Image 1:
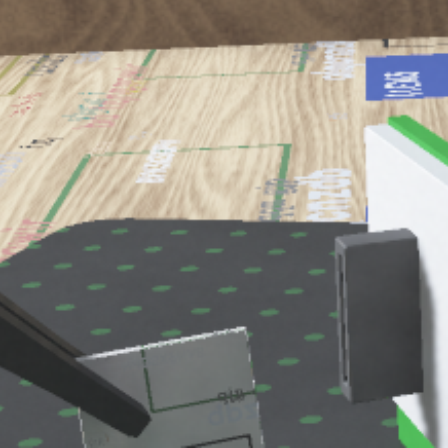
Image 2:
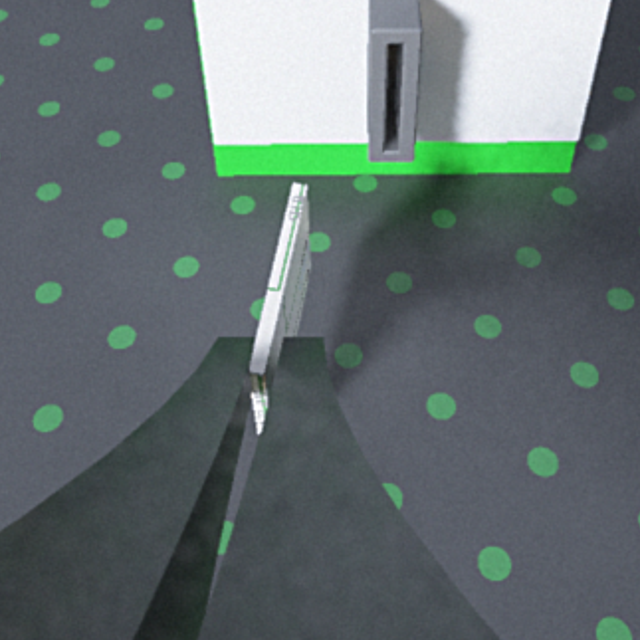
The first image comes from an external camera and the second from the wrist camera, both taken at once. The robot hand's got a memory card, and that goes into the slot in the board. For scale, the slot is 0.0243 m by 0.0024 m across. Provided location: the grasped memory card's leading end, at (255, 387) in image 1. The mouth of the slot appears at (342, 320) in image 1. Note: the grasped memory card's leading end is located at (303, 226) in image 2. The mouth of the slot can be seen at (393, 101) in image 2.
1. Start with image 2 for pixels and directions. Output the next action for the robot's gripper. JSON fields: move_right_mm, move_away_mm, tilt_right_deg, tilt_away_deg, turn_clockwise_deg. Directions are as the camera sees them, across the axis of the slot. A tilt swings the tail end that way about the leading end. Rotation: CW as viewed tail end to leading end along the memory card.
{"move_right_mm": 15.5, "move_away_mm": -15.5, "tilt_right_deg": 9, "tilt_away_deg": -5, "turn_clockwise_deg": -1}
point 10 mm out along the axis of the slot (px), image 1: (288, 328)
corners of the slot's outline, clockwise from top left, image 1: (338, 255), (341, 258), (346, 385), (343, 381)
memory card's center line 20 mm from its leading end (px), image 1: (146, 408)
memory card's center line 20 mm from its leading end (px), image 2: (278, 335)
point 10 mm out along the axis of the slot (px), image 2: (396, 144)
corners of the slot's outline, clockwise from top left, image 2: (388, 45), (403, 44), (398, 152), (384, 152)
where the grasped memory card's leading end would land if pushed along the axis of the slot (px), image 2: (304, 166)
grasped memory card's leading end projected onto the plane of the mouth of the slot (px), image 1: (326, 376)

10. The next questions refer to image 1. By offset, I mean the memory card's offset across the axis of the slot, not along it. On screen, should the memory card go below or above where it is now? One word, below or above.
above

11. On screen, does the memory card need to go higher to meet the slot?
Yes

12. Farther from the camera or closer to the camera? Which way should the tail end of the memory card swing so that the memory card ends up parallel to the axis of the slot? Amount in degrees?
11° closer

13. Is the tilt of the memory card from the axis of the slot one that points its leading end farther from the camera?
no
